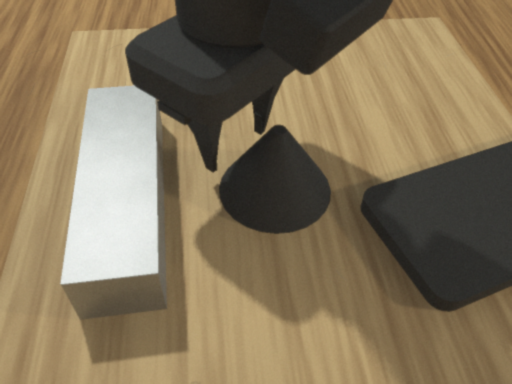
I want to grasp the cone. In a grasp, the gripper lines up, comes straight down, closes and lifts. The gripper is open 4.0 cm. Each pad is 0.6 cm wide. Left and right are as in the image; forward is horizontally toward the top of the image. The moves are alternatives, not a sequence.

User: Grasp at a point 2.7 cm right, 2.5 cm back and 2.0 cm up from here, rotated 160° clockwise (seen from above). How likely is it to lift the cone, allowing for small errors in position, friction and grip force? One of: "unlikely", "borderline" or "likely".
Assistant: borderline

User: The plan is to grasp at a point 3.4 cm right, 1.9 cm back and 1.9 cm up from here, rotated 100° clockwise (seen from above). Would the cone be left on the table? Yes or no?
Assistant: Yes
